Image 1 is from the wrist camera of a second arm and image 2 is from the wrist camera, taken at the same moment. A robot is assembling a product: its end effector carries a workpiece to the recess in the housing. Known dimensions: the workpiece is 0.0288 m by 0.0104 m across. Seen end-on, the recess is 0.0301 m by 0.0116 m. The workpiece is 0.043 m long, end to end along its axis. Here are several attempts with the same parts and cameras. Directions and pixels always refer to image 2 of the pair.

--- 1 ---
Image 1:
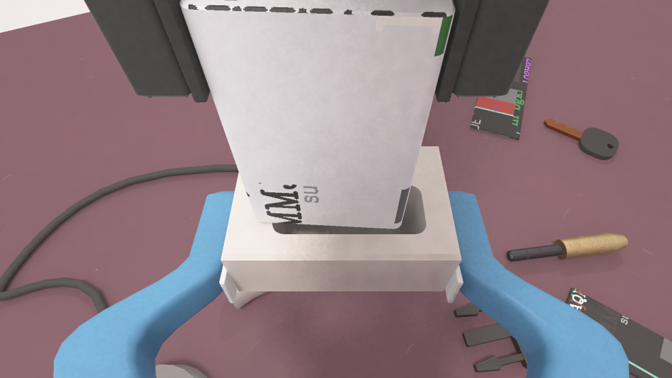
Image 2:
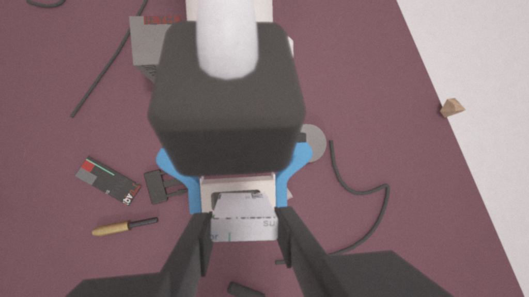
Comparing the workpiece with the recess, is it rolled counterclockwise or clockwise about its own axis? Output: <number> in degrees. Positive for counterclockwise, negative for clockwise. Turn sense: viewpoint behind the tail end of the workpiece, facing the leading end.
-3
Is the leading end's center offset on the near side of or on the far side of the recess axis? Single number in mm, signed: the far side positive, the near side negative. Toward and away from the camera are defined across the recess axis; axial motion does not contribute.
0.7
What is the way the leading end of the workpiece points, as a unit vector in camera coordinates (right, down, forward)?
[-0.11, -0.06, 0.99]

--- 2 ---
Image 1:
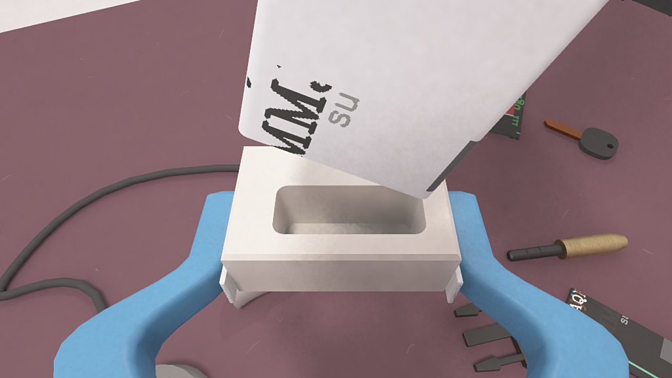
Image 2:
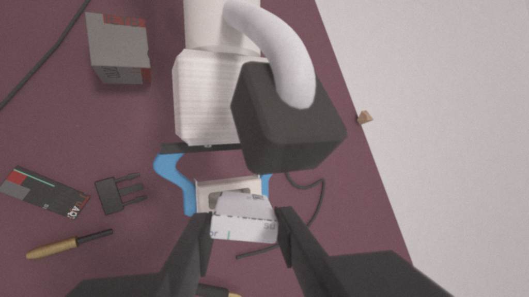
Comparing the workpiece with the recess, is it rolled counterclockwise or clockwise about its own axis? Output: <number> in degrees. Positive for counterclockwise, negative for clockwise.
-10
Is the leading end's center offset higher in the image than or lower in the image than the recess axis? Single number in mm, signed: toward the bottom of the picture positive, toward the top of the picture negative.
-3.4
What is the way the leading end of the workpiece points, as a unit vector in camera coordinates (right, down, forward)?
[-0.11, -0.06, 0.99]

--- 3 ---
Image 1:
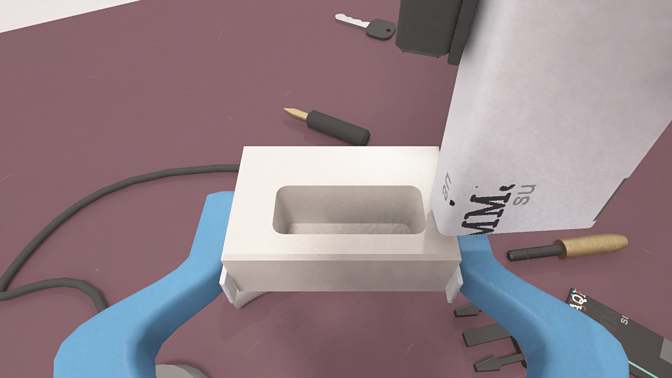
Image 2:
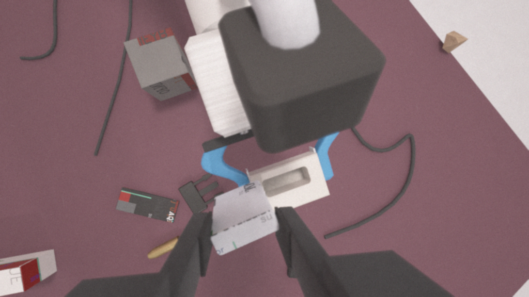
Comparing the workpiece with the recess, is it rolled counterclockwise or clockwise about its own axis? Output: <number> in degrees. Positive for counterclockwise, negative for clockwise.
3
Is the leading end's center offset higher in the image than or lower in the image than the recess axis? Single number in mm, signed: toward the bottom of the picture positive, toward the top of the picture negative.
7.4
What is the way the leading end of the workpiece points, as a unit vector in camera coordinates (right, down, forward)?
[-0.17, -0.18, 0.97]
